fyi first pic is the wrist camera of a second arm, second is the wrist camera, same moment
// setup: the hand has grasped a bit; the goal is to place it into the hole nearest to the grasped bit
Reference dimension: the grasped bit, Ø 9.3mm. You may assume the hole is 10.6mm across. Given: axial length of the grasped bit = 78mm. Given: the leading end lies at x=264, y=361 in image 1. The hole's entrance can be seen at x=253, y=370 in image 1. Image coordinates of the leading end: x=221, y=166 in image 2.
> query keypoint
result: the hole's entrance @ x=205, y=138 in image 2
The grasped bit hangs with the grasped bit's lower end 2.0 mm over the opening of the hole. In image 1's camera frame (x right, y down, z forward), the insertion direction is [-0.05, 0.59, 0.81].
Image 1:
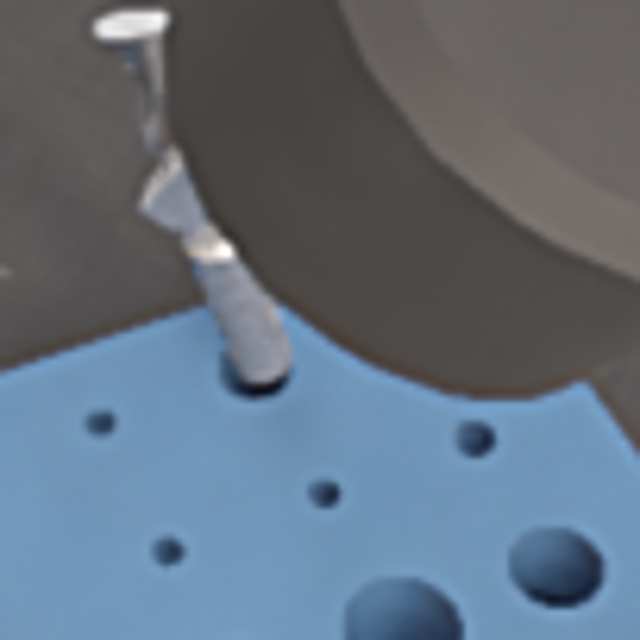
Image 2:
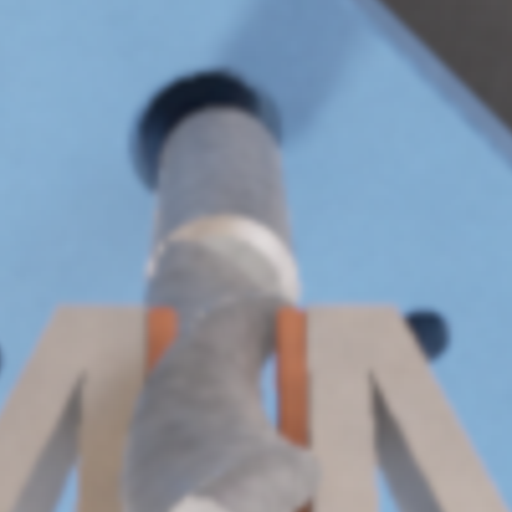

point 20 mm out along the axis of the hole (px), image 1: x=256, y=288
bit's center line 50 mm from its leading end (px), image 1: x=186, y=164
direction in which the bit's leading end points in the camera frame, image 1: [0.19, 0.50, 0.84]
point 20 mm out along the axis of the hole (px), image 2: x=251, y=254
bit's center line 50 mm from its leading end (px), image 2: x=222, y=377
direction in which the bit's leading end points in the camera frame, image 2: [0.00, -0.09, 1.00]
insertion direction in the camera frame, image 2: [-0.16, -0.28, 0.94]
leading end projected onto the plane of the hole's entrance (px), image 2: x=217, y=155
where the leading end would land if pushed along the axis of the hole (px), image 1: x=264, y=368
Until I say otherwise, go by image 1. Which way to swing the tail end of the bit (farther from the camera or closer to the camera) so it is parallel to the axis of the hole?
farther
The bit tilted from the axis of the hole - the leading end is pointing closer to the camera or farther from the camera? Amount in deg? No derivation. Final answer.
farther, 6°
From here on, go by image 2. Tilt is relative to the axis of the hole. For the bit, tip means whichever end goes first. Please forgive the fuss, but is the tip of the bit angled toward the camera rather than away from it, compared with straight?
No
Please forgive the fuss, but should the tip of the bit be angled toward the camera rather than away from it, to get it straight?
Yes
